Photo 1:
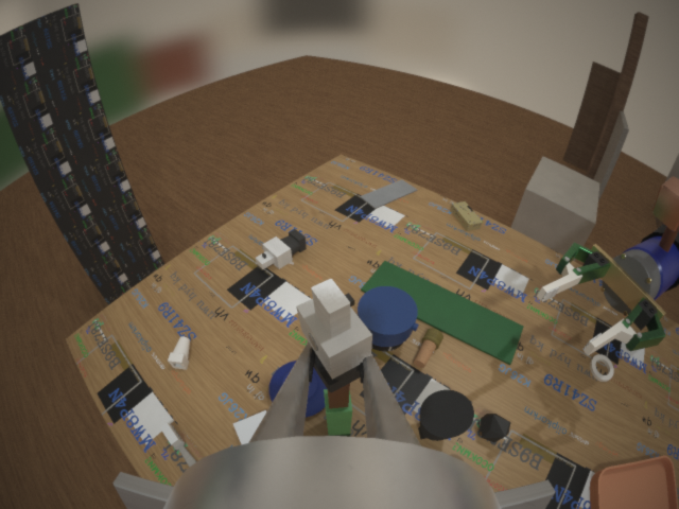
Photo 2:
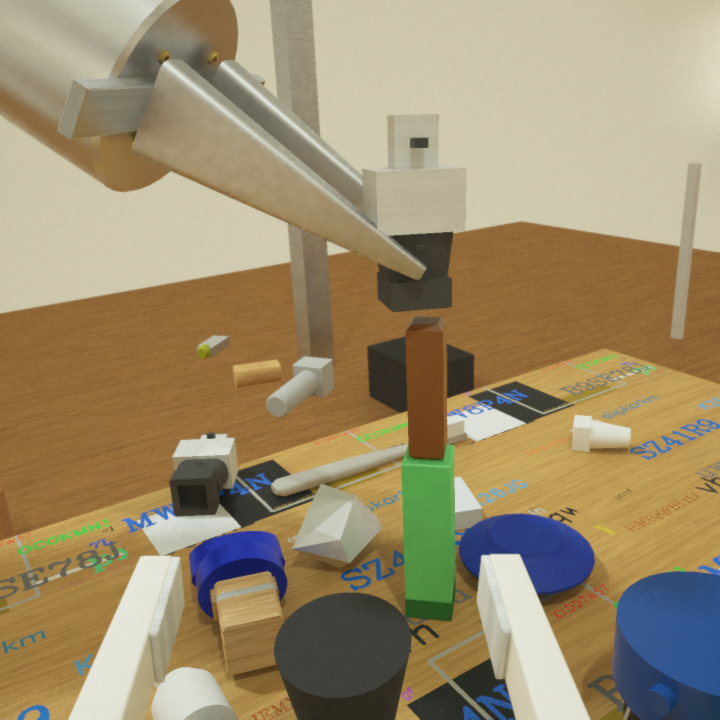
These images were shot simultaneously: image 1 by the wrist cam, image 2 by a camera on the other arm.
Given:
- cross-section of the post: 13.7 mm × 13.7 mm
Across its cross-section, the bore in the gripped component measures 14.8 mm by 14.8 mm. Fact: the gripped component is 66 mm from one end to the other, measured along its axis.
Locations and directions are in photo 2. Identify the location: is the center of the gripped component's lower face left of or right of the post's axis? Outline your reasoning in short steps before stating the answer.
Leading end at (413, 302), post at (426, 320)
Gap along the axis ≈ 6.7 mm
Pushed straight on, it lands at (414, 320)
Its miss has a component of 12.0 px left
Scale that way ≈ 2.7 px/mm
Offset = 12.0 / 2.7 = 4.4 mm
Final answer: left
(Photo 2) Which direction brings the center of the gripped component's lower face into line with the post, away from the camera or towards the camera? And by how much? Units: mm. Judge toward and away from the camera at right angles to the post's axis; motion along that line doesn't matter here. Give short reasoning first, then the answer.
Photo 2: leading end at (413, 302), post at (426, 320)
Photo 1: leading end at (337, 368), post at (337, 366)
Let g be the gap along the axis, d the offset away from photo 2's camera, and s the offset to the right in photo 2
s ≈ -4.5 mm
In photo 2 it looks 6.6 mm out along the axis: 0.96 g + 0.29 d = 6.6
In photo 1 it looks 0.3 mm across the axis (right is positive): -0.98 d - 0.22 s = 0.3
Solving: g = 6.7 mm, d = 0.7 mm
Final answer: towards, 0.7 mm
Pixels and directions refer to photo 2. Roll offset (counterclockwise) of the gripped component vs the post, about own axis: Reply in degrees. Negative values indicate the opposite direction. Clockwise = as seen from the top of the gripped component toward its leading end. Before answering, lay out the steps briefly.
Across its leading end, its midline runs from (384, 305) to (443, 300)
Matched to the post, that would run from (383, 302) to (444, 303)
So it's rolled about 24° counterclockwise
Final answer: 24
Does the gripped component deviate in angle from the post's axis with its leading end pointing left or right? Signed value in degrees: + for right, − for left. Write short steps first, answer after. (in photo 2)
Leading end at (413, 302)
50 mm back along its center line: (412, 163)
If it were straight, that would be at (410, 163)
The difference has a component of 2.4 px right
At about 2.88 px/mm, that's 2.4 / 2.88 = 0.8 mm
Its top leans asin(0.8 / 50) = 1° that way, so its leading end points left
Final answer: -1
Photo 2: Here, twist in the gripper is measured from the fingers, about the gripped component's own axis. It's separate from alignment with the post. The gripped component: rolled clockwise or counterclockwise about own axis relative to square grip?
counterclockwise
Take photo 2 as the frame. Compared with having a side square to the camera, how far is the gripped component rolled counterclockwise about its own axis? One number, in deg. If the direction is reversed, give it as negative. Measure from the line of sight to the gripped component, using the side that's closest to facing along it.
16
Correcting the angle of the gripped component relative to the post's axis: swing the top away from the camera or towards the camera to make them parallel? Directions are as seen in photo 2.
towards
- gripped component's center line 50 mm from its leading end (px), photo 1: (332, 318)
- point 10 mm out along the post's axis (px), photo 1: (337, 359)
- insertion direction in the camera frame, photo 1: [0.00, 0.71, 0.70]
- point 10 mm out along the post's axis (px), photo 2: (425, 294)
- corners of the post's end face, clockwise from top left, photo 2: (414, 316), (440, 316), (437, 324), (411, 324)
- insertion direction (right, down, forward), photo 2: [0.05, 0.94, 0.34]
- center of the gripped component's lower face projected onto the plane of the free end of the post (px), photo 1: (337, 373)
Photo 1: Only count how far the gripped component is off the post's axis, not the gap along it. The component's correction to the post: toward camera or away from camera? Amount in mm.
Away from camera, 4.5 mm.
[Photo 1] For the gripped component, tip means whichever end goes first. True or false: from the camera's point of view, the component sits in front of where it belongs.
True
